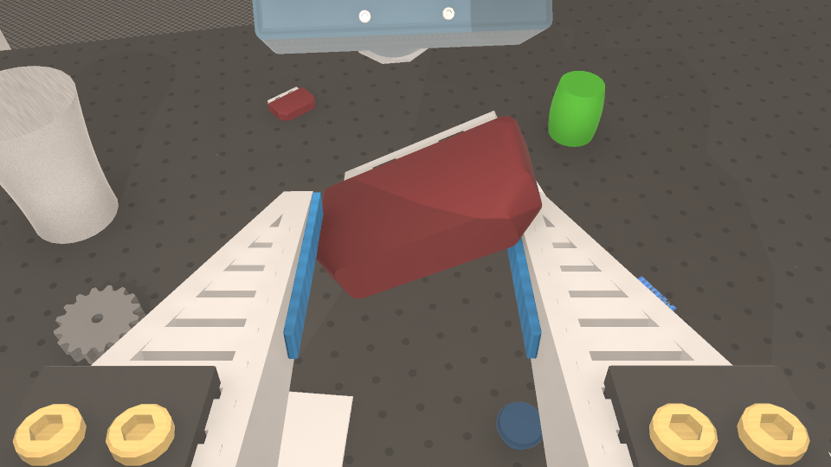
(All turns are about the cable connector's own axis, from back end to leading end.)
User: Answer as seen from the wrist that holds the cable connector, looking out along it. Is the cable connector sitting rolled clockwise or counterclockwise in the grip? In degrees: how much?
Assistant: 26° counterclockwise

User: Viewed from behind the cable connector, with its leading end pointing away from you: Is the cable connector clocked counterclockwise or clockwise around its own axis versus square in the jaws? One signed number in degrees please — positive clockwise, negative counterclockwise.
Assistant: -26
